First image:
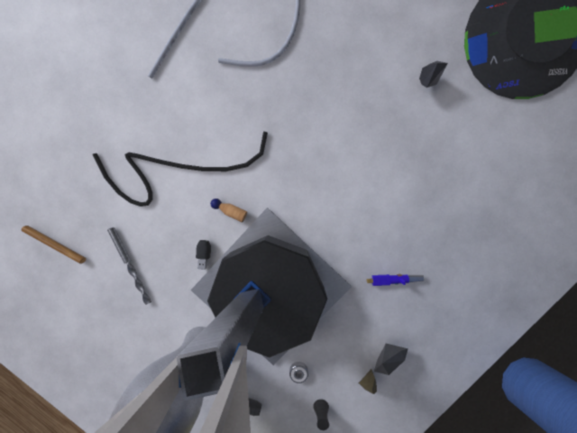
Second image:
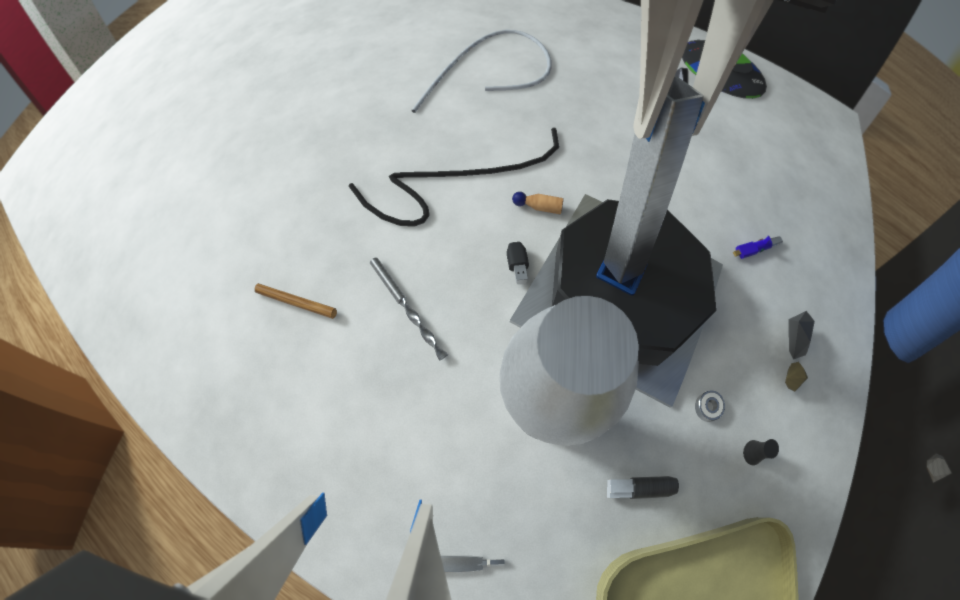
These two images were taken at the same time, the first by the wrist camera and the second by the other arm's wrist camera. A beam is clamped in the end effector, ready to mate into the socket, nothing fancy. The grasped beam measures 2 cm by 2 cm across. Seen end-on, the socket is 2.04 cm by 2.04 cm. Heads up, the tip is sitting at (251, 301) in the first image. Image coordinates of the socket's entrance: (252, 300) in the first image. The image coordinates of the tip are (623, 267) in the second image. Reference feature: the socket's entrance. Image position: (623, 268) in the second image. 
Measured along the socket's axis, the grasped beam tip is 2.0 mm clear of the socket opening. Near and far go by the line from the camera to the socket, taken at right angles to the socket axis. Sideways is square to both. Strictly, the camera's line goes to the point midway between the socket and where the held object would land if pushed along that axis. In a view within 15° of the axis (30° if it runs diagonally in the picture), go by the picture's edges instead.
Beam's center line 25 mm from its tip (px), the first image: (246, 308)
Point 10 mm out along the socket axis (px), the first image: (250, 304)
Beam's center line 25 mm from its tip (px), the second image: (631, 241)
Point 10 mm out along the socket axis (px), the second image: (627, 261)
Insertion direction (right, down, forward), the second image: [0.03, 0.41, 0.91]
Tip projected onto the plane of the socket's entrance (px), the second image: (622, 268)
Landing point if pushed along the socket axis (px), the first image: (252, 300)
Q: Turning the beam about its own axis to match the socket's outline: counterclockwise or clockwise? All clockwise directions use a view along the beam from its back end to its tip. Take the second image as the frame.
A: Counterclockwise
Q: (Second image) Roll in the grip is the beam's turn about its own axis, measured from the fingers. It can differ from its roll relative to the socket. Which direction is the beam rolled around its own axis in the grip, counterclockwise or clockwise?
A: Counterclockwise
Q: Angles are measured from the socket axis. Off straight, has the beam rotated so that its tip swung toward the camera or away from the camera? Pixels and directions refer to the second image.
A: Toward the camera
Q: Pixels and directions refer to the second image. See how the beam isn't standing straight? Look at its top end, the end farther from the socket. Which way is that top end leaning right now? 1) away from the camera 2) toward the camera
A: 1
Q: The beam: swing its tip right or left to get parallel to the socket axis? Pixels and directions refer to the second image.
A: Left
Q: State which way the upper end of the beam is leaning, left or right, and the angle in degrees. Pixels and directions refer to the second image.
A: Left, 6 degrees
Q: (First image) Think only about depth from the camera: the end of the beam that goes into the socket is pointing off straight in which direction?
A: Away from the camera
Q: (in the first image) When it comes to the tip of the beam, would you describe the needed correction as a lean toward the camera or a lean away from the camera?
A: Toward
